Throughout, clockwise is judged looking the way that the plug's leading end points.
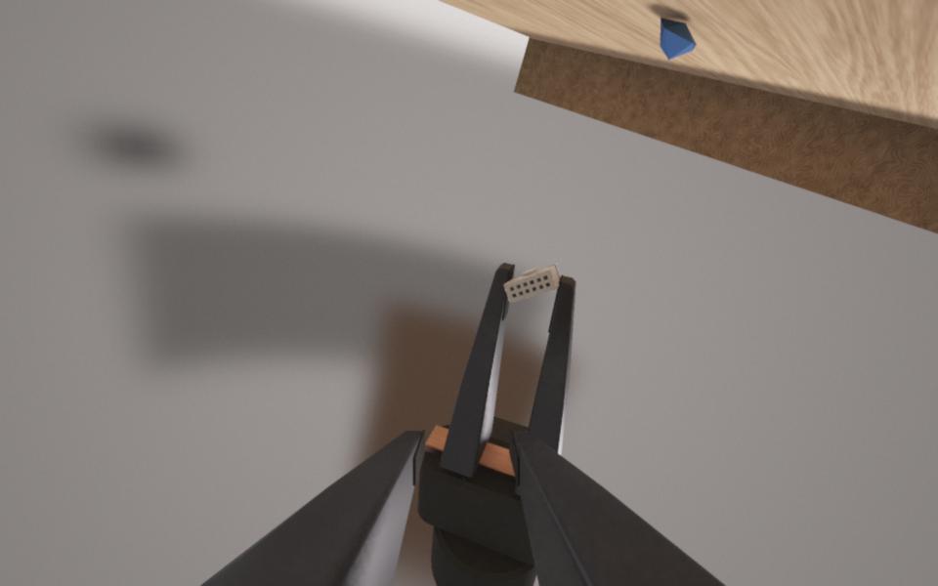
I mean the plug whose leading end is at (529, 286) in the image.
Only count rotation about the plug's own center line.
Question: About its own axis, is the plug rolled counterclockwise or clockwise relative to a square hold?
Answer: clockwise
